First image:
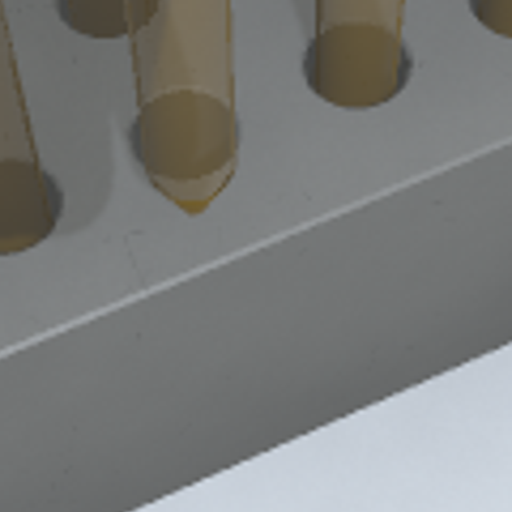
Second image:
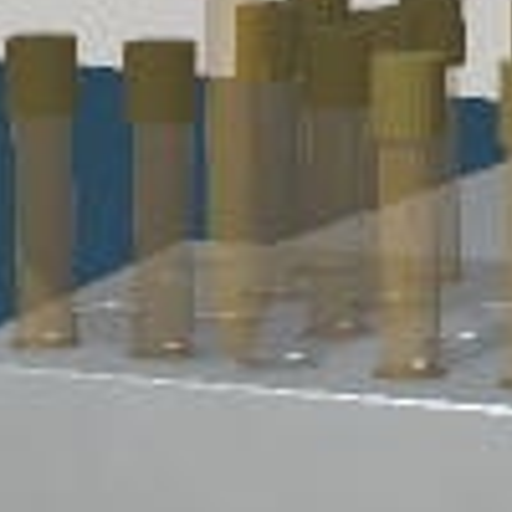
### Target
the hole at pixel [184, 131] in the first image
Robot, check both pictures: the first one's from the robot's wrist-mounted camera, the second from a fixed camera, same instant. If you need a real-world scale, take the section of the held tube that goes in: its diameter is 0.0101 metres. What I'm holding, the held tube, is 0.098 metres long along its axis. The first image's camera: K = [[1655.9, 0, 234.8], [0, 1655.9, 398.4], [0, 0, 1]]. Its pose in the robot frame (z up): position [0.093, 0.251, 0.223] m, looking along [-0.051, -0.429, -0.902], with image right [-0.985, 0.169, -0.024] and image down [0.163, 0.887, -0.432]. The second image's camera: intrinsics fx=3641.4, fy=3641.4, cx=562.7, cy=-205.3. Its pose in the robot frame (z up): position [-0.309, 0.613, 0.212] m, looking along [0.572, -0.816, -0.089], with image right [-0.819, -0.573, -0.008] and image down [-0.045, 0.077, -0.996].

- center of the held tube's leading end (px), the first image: (194, 206)
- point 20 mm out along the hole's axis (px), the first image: (174, 25)
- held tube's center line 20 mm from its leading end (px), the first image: (186, 103)
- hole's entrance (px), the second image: (286, 361)
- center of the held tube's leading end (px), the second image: (239, 361)
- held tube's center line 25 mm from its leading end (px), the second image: (237, 216)
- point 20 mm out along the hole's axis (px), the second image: (285, 247)
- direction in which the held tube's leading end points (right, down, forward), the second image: [0.01, 1.00, 0.09]
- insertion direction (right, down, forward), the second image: [0.01, 1.00, 0.09]
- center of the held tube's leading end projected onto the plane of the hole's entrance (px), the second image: (239, 375)
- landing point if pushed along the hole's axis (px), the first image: (195, 217)

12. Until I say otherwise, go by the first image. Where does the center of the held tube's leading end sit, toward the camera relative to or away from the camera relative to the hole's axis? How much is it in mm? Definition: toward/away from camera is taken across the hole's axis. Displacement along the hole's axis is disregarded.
12 mm toward

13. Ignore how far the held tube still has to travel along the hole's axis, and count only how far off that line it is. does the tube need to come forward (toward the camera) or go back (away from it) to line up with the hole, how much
back, 12 mm

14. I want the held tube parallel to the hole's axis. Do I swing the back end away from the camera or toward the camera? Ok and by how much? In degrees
0°

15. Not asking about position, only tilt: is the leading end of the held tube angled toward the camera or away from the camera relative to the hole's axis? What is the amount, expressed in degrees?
0°

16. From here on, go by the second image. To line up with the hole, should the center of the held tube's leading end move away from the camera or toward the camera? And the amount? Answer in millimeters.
9 mm away

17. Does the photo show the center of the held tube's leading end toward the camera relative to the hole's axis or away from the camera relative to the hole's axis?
toward
